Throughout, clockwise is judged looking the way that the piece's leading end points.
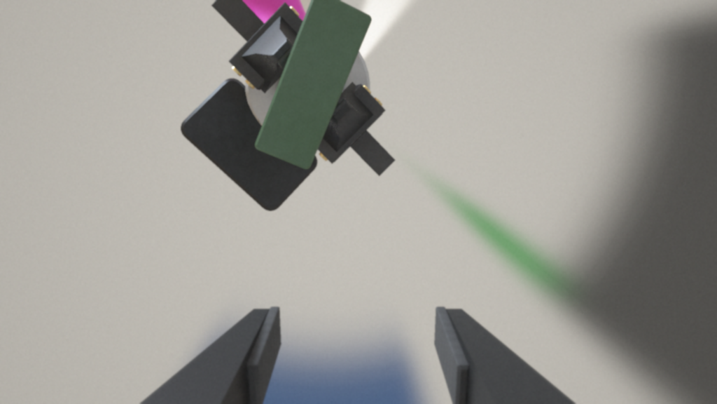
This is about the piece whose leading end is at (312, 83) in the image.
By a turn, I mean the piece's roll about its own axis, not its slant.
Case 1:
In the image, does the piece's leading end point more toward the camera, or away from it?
toward
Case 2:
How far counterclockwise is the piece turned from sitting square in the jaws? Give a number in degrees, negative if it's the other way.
-22.0
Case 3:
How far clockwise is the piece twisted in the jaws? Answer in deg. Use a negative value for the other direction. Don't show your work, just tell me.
22.0
